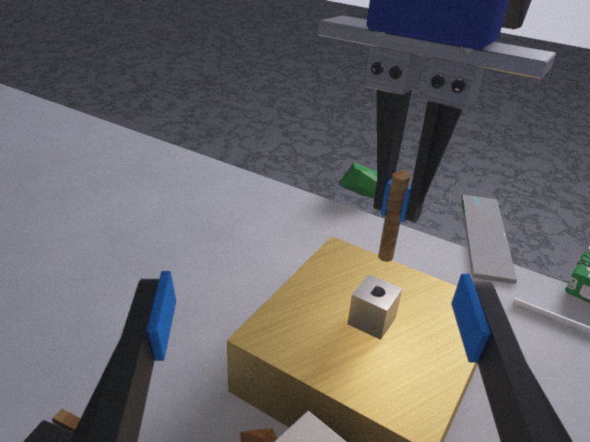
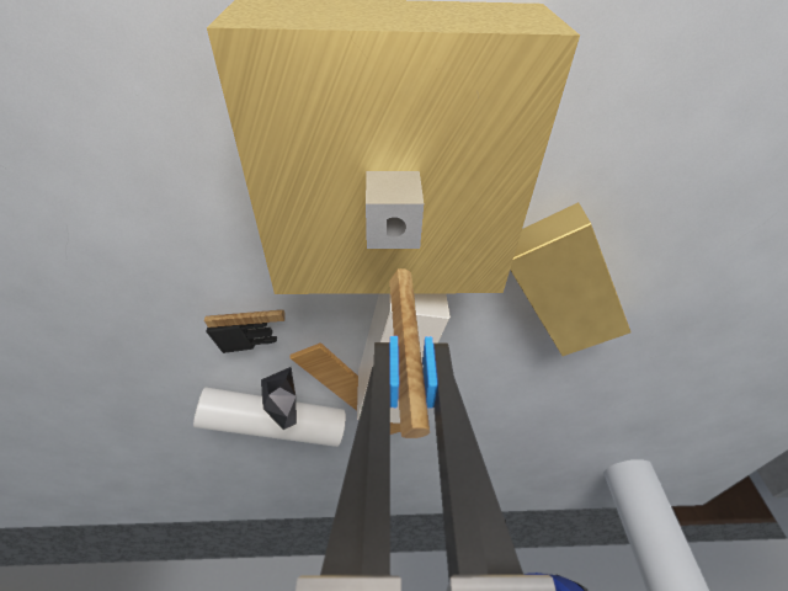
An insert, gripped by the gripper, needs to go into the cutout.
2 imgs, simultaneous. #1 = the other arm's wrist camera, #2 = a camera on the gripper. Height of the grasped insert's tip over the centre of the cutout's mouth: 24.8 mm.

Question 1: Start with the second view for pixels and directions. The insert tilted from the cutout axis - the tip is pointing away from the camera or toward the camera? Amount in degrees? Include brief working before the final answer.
If it were straight, the insert would be seen about 43° from end-on
It's seen about 50° from end-on
Its rear end leans 50 - 43 = 7° away from the camera, so its tip points toward the camera
=> Toward, 7°
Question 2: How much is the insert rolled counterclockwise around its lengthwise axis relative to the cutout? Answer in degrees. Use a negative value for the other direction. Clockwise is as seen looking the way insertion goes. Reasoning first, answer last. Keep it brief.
Across its tip, its midline runs from (391, 274) to (408, 278)
Matched to the cutout, that would run from (390, 276) to (409, 276)
So it's rolled about 23° clockwise
=> -23
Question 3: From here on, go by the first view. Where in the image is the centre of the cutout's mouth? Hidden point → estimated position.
(377, 291)
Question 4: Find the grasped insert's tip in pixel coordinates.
(385, 256)
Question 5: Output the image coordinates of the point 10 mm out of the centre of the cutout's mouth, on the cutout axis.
(380, 277)
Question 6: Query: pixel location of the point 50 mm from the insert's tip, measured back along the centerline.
(400, 175)
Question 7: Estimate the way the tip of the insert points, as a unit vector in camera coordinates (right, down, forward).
[-0.02, 0.75, 0.67]
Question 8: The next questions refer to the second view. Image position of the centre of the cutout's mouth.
(394, 227)
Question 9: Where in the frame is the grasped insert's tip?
(399, 276)
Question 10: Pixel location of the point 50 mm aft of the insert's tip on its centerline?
(414, 430)
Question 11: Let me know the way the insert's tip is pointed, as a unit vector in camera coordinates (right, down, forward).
[-0.06, -0.80, 0.60]
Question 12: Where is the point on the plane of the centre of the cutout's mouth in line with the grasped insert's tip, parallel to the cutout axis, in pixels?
(397, 229)
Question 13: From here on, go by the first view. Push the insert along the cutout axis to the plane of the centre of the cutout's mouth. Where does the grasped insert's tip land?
(378, 293)
